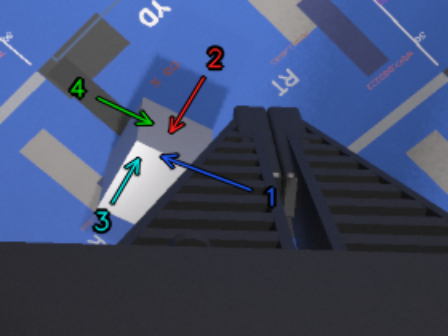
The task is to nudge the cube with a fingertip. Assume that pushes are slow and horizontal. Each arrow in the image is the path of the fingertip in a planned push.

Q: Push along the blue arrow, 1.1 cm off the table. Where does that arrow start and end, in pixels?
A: From [250, 190] to [162, 156]

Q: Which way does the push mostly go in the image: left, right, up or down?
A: left

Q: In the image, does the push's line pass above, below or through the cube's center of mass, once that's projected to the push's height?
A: Through it

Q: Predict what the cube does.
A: It slides along with almost no turn.
